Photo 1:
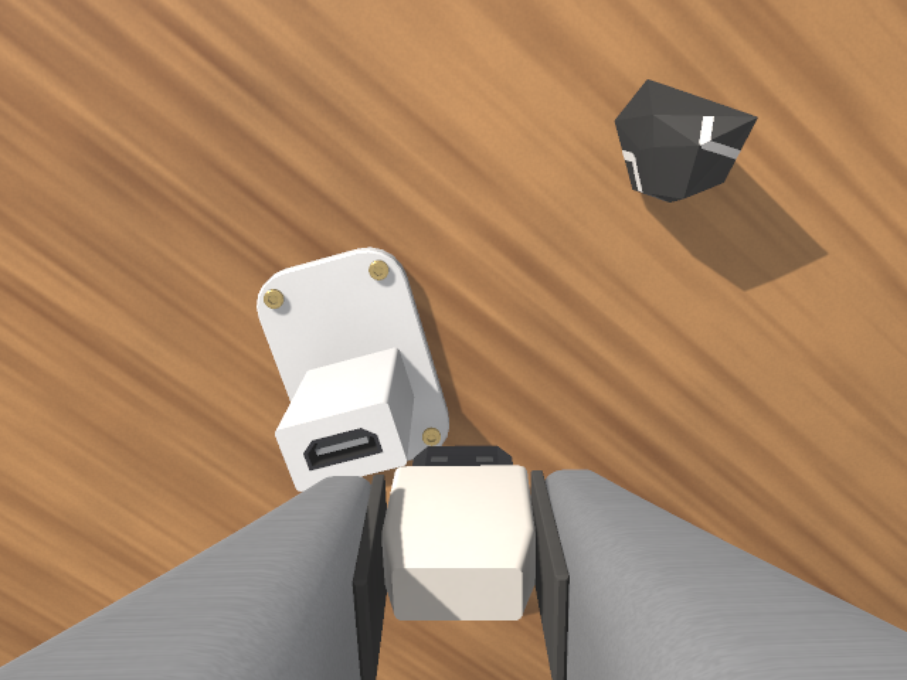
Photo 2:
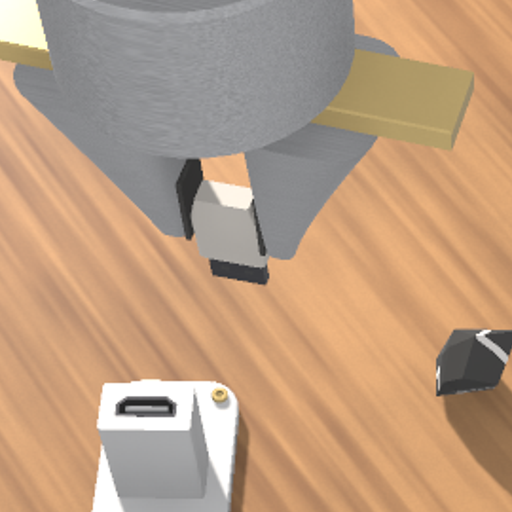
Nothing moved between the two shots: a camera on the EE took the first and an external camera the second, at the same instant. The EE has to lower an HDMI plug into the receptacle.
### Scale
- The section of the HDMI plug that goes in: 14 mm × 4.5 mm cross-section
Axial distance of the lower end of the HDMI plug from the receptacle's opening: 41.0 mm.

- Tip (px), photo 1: (462, 459)
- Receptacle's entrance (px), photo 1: (341, 447)
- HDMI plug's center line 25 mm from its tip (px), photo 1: (458, 568)
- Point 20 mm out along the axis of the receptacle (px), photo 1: (325, 499)
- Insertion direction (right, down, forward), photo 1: [-0.01, -0.32, 0.95]
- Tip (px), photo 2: (242, 274)
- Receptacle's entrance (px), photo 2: (146, 406)
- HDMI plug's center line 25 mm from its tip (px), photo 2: (227, 207)
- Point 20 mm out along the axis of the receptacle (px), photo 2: (135, 361)
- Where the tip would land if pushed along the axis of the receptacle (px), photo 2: (257, 371)
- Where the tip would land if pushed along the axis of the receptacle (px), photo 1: (458, 360)

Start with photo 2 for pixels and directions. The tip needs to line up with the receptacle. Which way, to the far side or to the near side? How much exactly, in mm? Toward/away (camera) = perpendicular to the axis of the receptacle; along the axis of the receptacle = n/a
Near side, 5 mm

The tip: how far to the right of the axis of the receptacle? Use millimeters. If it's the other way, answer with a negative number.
30

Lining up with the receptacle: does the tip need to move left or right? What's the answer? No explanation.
Left

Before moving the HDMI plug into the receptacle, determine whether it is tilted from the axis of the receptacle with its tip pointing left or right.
Right

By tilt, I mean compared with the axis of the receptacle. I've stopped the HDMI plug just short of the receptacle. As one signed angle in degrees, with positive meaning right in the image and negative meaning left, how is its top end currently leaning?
-2°

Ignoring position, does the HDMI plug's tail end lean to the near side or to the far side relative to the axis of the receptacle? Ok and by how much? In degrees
Far side, 1°

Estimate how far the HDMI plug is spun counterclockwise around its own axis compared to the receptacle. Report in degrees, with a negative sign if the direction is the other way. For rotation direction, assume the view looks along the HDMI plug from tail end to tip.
-14

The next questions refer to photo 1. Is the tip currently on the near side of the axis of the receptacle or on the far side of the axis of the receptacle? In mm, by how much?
Near side, 23 mm
